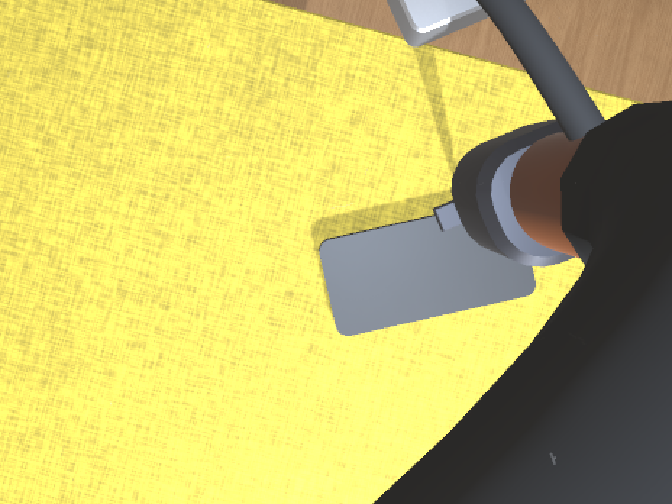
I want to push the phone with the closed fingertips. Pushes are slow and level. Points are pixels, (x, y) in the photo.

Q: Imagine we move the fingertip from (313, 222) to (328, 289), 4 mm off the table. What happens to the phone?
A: It slides, and turns counterclockwise by about 20° (seen from above).
